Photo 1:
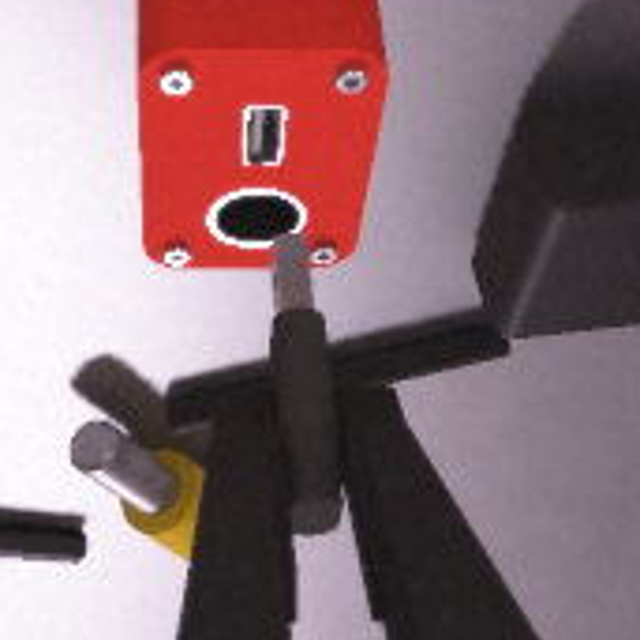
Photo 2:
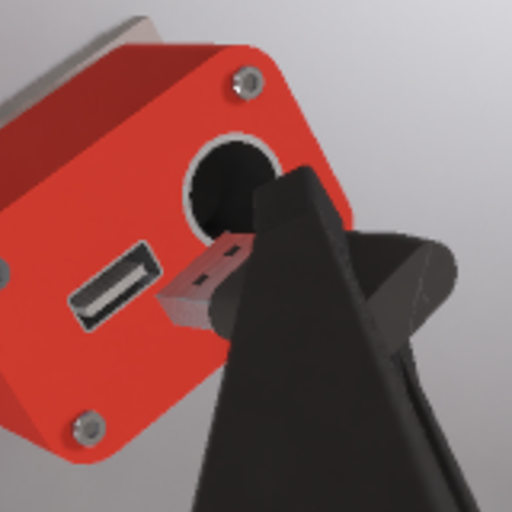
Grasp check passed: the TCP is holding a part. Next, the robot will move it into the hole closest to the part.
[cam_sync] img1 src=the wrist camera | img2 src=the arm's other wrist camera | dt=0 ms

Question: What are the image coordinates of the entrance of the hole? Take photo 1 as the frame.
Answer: (263, 136)
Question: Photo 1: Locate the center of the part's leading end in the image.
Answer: (288, 255)
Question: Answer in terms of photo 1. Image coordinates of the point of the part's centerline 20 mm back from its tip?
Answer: (302, 387)
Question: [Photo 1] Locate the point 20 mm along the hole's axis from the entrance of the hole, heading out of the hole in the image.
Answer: (270, 249)
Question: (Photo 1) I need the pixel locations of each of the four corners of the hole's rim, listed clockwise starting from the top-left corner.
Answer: (248, 108), (283, 108), (278, 162), (245, 162)
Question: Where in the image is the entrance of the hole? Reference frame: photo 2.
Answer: (115, 286)
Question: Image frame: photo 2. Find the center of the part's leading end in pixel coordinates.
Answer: (199, 278)
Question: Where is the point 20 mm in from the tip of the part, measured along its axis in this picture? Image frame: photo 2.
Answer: (302, 288)
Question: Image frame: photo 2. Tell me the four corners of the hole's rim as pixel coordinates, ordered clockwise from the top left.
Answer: (68, 299), (143, 241), (161, 273), (87, 331)
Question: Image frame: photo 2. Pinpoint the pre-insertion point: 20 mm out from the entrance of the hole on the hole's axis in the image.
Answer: (196, 309)
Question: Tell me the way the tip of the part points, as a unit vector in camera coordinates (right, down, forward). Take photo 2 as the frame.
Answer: [-0.56, 0.08, 0.83]
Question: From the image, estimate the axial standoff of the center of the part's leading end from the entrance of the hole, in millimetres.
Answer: 19
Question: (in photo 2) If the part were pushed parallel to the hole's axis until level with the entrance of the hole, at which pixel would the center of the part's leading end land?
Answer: (120, 258)
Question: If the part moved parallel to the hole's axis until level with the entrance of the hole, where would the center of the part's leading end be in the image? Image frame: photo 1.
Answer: (280, 146)
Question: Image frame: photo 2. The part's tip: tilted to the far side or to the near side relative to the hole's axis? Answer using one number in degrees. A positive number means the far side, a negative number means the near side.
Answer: -1
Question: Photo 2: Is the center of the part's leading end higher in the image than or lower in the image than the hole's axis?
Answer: higher
